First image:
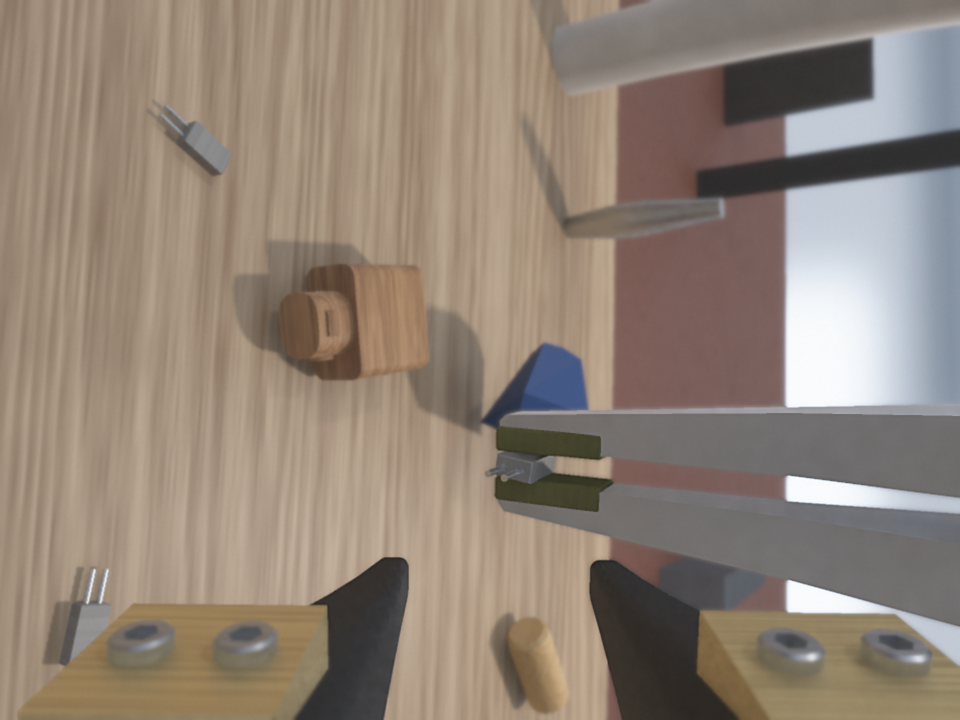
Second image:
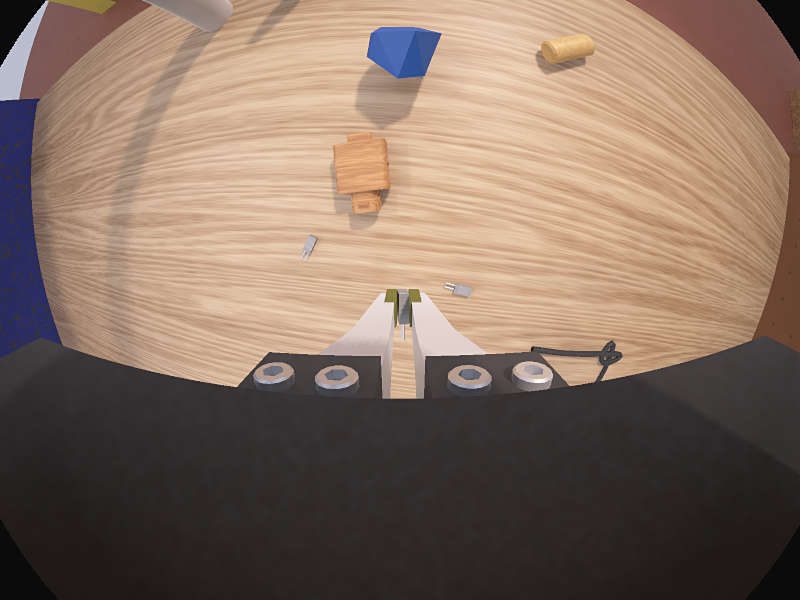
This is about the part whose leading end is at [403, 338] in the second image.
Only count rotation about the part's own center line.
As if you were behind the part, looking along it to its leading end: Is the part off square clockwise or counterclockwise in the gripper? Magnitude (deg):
8° counterclockwise
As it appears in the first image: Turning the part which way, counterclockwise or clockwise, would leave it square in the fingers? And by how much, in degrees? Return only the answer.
8° counterclockwise
